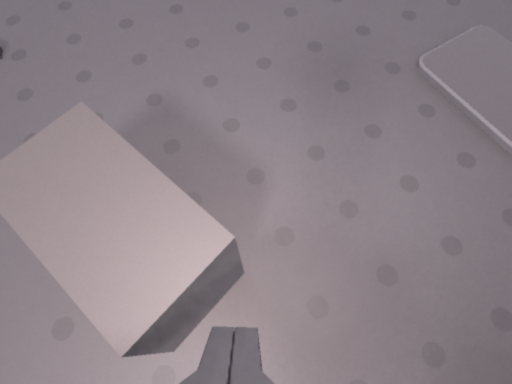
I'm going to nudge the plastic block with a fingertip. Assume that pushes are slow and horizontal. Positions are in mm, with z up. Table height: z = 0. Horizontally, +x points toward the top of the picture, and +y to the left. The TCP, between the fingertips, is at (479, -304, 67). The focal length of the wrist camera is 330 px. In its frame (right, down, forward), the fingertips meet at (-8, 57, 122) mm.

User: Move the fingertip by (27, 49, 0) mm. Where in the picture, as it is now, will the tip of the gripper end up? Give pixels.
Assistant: (116, 271)

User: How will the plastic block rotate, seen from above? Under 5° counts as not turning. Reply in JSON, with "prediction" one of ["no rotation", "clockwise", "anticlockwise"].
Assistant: {"prediction": "clockwise"}

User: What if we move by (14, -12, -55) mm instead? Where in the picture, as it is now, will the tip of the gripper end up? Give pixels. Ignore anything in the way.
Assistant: (265, 316)
